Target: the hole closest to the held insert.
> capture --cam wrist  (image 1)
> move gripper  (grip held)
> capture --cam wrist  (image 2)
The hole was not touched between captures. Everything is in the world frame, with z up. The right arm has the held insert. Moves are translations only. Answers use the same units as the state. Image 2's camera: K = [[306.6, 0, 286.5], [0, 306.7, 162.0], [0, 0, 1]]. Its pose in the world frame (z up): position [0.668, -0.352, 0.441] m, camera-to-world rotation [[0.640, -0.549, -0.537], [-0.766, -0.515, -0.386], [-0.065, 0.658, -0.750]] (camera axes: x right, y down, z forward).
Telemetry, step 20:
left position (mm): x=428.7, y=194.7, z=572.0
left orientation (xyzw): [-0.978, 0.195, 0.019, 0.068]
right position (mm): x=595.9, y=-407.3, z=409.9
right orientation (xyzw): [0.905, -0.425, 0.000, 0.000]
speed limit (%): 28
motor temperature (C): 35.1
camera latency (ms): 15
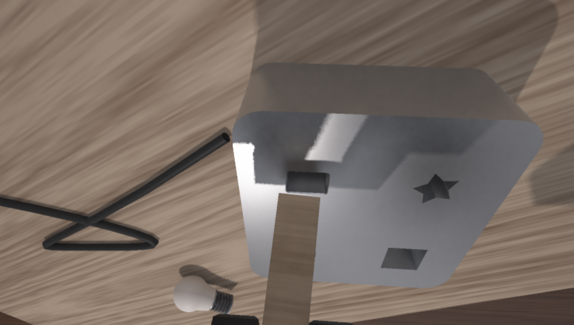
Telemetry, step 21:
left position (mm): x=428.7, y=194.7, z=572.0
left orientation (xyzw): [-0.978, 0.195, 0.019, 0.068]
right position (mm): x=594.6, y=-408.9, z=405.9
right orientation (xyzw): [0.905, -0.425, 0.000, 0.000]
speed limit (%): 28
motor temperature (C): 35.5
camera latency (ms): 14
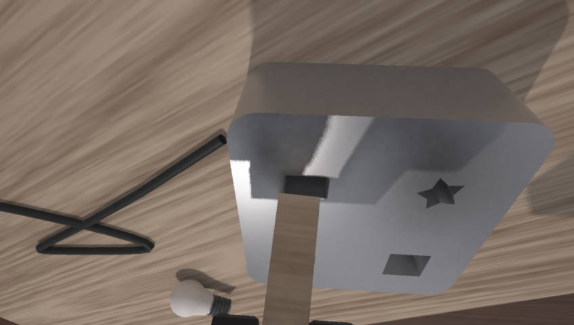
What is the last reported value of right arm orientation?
[0.905, -0.425, 0.000, 0.000]
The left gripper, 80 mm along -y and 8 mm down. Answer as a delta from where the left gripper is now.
x=0.0, y=-80.0, z=-8.0
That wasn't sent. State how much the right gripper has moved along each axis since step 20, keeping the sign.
x=-1.3, y=-1.6, z=-4.0
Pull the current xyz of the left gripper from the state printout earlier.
x=428.7, y=194.7, z=572.0
